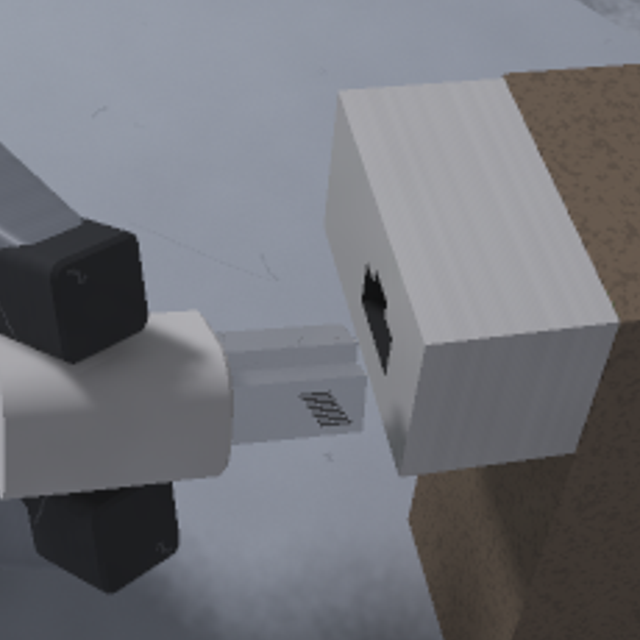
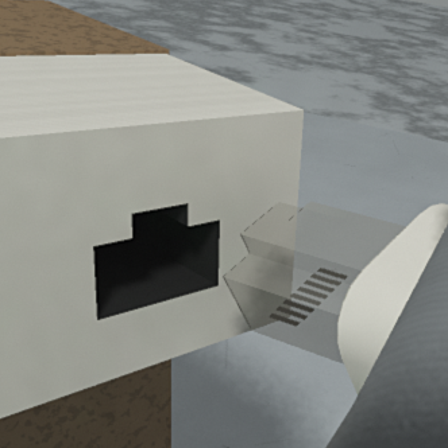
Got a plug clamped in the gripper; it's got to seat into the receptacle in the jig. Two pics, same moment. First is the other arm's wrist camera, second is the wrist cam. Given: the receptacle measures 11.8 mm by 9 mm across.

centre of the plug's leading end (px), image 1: [347, 379]
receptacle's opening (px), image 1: [376, 318]
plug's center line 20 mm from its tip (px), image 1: [164, 395]
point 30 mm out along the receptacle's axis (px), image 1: [107, 349]
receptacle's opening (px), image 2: [161, 267]
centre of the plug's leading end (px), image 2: [279, 264]
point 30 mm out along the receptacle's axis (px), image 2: [421, 417]
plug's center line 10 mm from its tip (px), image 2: [362, 290]
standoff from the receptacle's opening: 5.3 mm
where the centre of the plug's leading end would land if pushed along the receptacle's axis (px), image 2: [241, 244]
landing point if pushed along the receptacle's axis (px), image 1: [394, 373]
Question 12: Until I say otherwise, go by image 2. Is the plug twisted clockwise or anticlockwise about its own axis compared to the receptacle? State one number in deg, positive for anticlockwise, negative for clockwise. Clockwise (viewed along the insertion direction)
24
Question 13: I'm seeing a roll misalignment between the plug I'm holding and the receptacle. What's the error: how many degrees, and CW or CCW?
24° CCW
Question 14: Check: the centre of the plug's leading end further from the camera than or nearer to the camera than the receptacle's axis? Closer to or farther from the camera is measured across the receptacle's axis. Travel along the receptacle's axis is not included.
further
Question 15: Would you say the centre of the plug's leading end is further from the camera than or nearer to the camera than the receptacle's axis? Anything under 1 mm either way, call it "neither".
further
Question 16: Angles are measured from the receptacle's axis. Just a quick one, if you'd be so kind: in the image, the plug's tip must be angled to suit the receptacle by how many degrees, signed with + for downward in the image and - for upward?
-8°
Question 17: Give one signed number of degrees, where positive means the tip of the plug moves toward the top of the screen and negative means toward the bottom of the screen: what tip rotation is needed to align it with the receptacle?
8
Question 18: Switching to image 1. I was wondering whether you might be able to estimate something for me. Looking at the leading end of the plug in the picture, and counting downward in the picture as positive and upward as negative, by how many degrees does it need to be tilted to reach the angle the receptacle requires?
-2°
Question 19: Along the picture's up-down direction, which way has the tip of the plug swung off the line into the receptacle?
Downward
